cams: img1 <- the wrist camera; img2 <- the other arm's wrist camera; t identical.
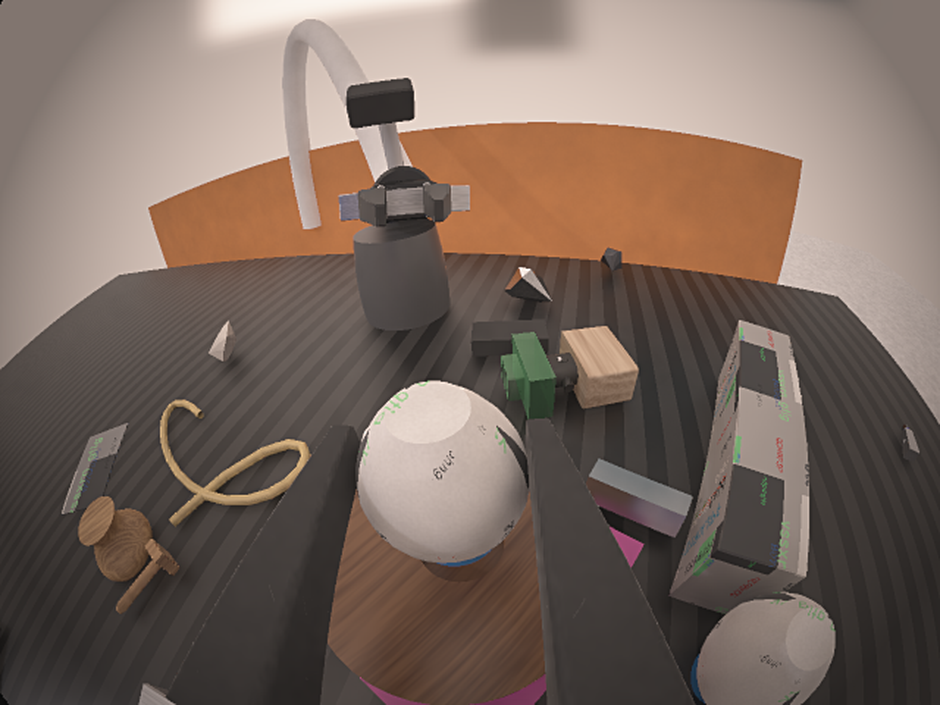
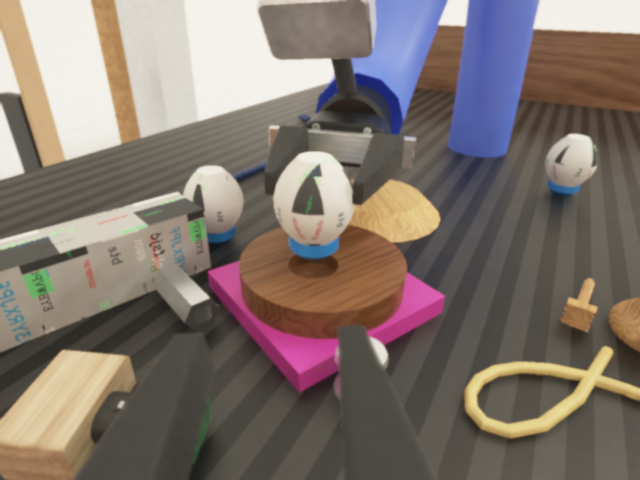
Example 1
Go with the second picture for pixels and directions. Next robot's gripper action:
It's lined up and straight, so guide it straight in.
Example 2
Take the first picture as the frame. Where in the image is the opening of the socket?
(460, 542)
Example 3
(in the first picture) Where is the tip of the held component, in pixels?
(457, 532)
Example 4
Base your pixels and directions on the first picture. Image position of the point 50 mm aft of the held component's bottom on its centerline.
(431, 428)
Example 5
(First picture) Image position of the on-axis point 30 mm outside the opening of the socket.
(448, 496)
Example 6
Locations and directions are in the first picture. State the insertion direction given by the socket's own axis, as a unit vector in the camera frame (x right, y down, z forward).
[0.07, 0.82, 0.57]
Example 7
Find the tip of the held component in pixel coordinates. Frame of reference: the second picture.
(313, 252)
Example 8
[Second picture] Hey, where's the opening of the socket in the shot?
(313, 264)
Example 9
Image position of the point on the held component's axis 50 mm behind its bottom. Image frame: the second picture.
(314, 168)
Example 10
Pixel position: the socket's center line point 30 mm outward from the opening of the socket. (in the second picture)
(313, 217)
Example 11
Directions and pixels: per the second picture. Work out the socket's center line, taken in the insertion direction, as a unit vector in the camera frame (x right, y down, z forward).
[-0.02, 0.87, 0.49]
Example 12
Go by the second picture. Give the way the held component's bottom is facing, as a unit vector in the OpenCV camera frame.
[-0.02, 0.87, 0.49]
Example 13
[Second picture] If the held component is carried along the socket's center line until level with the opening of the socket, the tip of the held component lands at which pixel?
(313, 264)
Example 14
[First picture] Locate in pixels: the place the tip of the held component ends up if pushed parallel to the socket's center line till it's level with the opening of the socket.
(460, 542)
